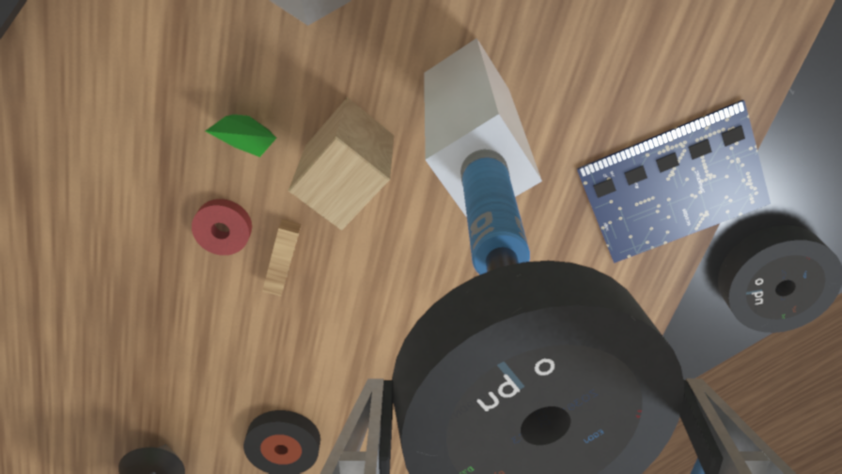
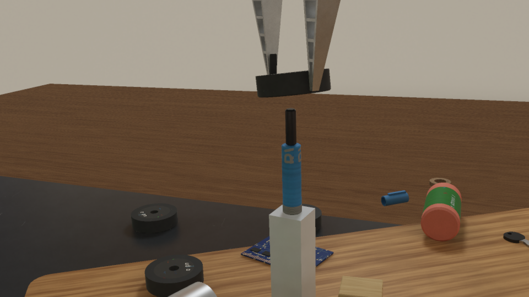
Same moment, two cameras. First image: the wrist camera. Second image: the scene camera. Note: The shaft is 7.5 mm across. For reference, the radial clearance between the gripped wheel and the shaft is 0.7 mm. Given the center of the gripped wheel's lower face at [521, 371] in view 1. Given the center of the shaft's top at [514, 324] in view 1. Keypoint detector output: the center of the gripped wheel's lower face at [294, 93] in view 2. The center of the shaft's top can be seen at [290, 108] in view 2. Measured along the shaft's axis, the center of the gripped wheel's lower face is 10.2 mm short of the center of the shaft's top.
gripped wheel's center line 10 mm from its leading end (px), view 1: [537, 408]
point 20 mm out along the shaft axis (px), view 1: [527, 393]
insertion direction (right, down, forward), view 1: [0.00, -0.49, 0.87]
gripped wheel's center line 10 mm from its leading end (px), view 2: [292, 78]
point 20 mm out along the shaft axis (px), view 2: [289, 79]
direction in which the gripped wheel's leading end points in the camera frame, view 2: [0.11, 0.98, 0.14]
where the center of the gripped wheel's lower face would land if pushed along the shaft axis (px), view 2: [294, 108]
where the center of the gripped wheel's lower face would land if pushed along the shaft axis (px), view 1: [515, 338]

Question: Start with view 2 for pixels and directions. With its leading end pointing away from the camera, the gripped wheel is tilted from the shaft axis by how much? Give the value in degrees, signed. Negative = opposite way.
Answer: -8

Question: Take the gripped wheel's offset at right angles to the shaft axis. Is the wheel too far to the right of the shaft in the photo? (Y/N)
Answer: Y

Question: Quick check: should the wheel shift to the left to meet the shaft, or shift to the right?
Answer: It should shift to the left.

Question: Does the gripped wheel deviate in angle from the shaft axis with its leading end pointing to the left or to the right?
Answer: right

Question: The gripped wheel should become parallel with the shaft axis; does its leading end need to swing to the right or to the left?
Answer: left

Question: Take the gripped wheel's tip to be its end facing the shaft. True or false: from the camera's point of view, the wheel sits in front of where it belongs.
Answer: False

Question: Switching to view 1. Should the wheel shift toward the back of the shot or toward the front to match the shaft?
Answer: Toward the front

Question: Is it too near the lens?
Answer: No
